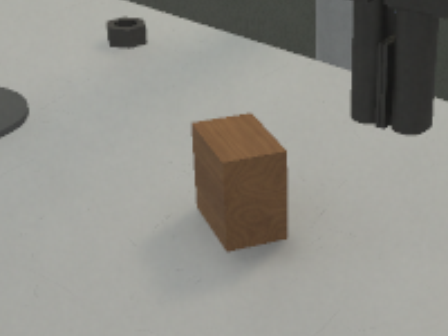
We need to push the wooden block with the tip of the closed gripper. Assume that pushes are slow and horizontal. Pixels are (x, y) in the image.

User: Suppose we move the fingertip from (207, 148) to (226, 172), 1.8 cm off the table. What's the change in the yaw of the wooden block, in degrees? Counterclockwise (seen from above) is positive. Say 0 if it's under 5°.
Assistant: 0
